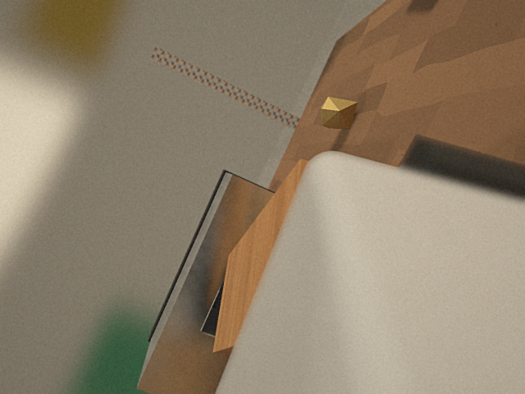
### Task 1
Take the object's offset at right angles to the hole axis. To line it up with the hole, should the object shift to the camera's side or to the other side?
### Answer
the camera's side

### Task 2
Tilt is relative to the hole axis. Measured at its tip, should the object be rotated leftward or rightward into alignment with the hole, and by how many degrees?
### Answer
Rightward, 14°

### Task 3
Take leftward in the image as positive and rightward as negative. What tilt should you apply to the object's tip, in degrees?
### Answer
-14°

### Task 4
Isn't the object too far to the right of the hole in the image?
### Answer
No

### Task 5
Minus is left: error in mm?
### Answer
-1 mm

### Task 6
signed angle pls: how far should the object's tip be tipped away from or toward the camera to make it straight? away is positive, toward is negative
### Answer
-27°

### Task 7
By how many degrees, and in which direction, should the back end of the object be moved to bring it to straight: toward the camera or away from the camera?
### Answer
27°, away from the camera

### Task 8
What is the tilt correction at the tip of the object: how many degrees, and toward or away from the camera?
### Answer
27° toward the camera

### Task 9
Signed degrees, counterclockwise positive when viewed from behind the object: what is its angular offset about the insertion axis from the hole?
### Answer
+11
